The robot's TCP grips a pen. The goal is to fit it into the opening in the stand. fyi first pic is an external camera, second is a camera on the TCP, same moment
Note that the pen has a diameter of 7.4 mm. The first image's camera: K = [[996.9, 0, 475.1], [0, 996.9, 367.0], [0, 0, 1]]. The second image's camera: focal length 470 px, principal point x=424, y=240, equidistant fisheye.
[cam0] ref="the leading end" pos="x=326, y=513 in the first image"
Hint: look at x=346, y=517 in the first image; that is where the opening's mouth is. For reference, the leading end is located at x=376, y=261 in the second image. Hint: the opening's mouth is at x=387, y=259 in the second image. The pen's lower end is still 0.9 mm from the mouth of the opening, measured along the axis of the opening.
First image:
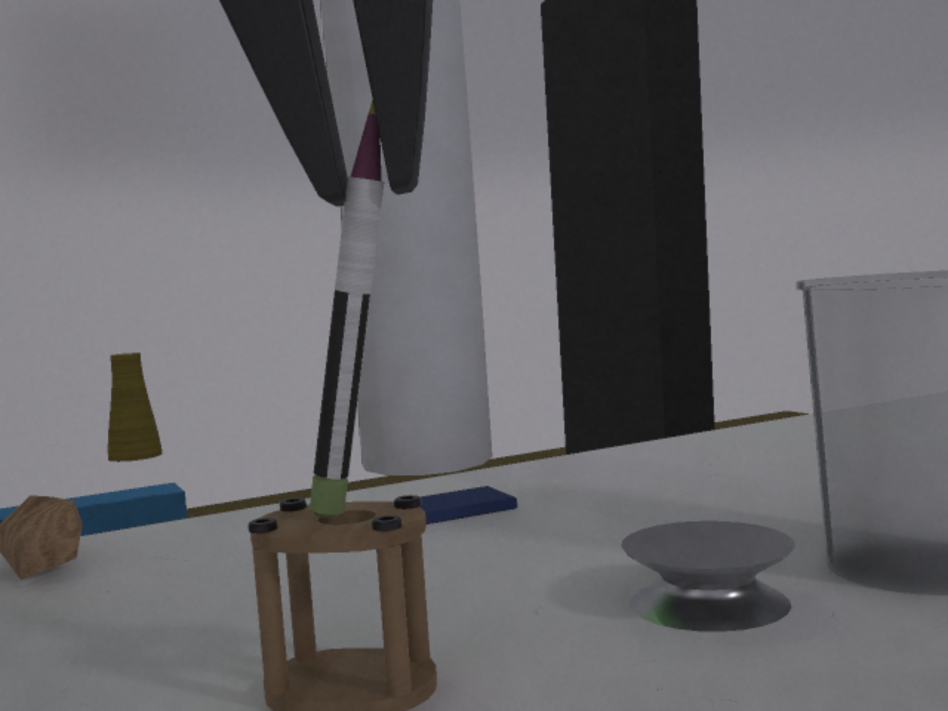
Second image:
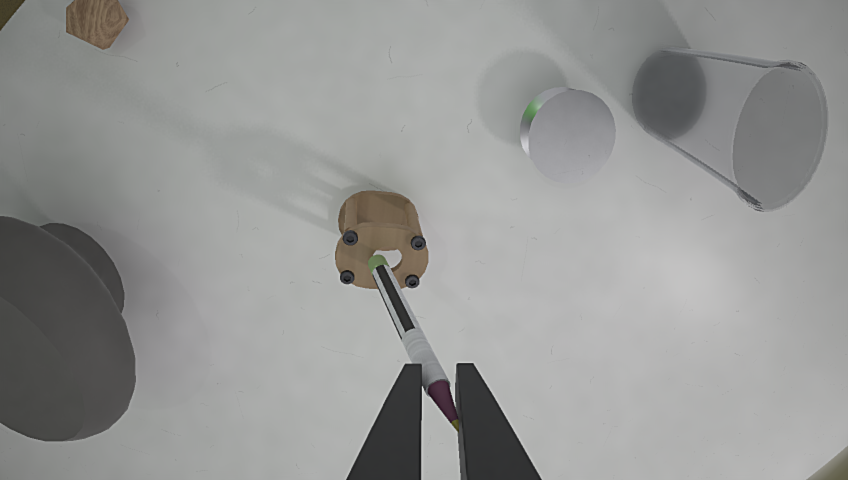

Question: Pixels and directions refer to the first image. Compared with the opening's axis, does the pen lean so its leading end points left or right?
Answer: Left
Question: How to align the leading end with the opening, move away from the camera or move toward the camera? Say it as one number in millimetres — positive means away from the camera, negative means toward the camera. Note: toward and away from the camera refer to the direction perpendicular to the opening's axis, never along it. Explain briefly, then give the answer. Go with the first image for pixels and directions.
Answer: The first image: leading end at x=326, y=513, opening at x=346, y=517
The second image: leading end at x=376, y=261, opening at x=387, y=259
Let g be the gap along the axis, d the offset away from the first image's camera, and s the offset to the right in the first image
s ≈ -4.3 mm
In the first image it looks 1.1 mm out along the axis: 0.97 g + 0.23 d = 1.1
In the second image it looks 0.1 mm out along the axis: 0.49 g - 0.86 d - 0.1 s = 0.1
Solving: g = 0.9 mm, d = 0.9 mm
Answer: -0.9
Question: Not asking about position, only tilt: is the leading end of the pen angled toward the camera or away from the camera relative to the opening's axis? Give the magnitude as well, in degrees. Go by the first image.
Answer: Away, 4 degrees
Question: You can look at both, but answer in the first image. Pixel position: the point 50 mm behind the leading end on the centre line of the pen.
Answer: x=354, y=280
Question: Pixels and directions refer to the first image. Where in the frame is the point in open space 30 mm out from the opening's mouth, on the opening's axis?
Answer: x=335, y=377
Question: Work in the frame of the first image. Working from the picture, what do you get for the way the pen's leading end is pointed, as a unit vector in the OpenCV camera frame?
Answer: [-0.13, 0.98, 0.14]
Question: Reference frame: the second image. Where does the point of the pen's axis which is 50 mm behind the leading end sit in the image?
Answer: x=415, y=342
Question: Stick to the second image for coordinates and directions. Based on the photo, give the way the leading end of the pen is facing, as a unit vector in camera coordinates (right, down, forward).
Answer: [-0.32, -0.46, 0.83]
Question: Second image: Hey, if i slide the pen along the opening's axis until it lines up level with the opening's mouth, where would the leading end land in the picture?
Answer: x=376, y=260
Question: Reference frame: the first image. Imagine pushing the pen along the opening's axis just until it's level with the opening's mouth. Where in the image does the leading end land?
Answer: x=326, y=518
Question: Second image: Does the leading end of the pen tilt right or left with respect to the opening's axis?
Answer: Left
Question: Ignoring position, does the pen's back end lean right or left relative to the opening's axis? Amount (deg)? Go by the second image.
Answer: Right, 11 degrees
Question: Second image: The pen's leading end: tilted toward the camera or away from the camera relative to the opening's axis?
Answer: Toward
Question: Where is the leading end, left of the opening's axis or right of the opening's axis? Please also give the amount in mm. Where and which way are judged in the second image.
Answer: Left, 4.4 mm
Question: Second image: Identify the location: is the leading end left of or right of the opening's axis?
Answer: Left
